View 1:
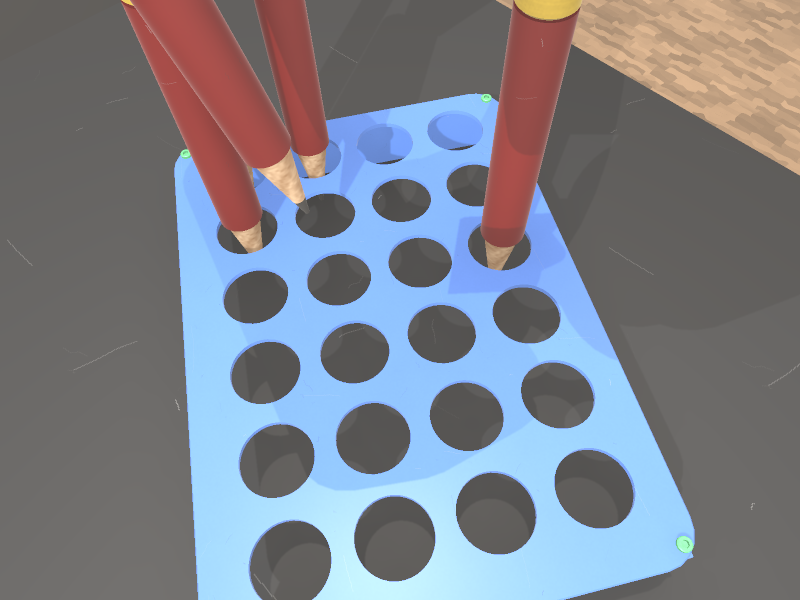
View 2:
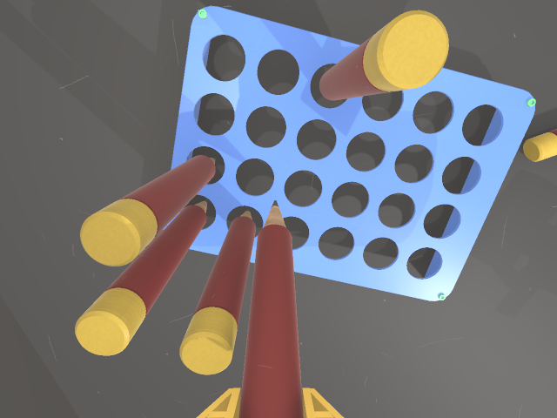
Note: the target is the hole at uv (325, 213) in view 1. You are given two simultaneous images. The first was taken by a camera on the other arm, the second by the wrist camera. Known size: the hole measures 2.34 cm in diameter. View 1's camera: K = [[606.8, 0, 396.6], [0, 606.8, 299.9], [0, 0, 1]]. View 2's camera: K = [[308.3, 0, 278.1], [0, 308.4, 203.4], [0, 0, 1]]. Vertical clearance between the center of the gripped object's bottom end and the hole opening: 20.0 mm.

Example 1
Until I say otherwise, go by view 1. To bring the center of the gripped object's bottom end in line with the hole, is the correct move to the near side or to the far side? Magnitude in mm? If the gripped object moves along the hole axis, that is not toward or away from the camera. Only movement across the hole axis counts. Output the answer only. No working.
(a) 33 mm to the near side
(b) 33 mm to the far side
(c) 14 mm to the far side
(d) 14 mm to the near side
c

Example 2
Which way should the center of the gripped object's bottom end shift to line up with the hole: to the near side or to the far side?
far side

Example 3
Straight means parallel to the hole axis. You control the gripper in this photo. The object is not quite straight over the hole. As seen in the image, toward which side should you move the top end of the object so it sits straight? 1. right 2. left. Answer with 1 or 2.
1

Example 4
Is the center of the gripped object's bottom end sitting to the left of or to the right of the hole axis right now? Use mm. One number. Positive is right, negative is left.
-6

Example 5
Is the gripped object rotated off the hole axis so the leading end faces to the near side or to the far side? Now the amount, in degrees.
far side, 3°

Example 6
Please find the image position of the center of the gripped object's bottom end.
(307, 211)

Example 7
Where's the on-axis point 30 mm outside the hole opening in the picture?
(313, 158)

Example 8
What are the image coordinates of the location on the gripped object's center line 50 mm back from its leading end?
(244, 112)

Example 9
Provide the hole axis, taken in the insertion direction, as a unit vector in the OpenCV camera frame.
[0.03, 0.51, 0.86]

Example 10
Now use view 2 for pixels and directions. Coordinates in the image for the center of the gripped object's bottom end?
(275, 201)

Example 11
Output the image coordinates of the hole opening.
(254, 177)

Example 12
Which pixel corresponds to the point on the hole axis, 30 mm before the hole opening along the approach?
(250, 190)

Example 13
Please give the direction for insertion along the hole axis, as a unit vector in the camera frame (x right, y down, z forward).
[0.00, -0.29, 0.96]

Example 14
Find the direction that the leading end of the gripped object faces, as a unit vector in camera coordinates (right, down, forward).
[0.00, -0.48, 0.88]

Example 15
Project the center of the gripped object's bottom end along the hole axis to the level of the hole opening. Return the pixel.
(275, 192)

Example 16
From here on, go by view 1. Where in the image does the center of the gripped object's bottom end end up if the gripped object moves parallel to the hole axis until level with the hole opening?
(315, 245)
